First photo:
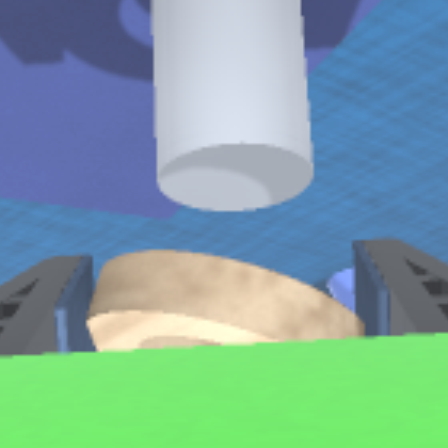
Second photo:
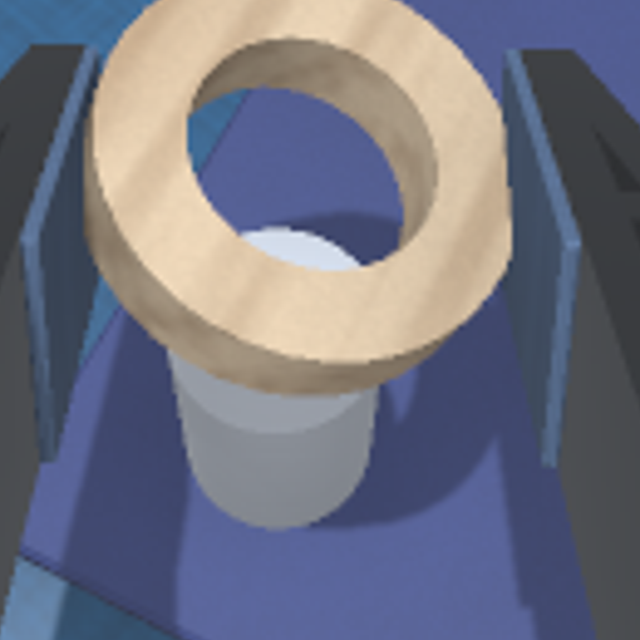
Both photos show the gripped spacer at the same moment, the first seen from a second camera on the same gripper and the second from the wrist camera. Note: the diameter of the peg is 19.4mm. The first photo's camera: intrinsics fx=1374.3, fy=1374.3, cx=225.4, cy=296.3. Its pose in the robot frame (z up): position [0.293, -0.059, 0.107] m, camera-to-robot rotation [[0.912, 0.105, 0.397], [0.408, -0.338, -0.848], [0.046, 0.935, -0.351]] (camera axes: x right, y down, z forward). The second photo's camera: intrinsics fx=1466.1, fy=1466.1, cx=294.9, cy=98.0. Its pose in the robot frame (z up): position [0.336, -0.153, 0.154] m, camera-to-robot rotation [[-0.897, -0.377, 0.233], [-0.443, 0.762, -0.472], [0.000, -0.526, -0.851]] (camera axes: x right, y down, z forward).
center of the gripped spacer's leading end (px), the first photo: (234, 309)
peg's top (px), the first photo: (235, 178)
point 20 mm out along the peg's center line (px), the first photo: (243, 330)
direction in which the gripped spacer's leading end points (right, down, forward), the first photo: [0.25, -0.91, 0.33]
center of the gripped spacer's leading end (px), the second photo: (285, 194)
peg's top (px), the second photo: (275, 327)
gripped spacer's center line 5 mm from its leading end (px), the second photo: (304, 165)
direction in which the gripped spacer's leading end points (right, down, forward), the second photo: [-0.29, 0.50, 0.81]
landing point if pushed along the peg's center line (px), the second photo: (286, 275)
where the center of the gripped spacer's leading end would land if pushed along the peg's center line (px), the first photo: (229, 196)

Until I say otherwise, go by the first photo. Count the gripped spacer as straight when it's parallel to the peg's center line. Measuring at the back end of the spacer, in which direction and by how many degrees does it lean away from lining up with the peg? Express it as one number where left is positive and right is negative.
+17°

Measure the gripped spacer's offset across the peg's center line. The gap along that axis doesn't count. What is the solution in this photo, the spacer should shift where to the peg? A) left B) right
B

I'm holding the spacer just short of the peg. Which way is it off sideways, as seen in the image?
Left.

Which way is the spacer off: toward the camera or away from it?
Away from the camera, 5.1 mm.

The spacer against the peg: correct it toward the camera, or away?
toward the camera

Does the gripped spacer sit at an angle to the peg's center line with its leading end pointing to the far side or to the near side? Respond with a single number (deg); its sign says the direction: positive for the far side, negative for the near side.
0

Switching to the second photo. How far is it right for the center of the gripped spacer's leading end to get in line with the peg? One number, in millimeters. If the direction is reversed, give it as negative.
-1.1

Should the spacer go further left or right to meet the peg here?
left
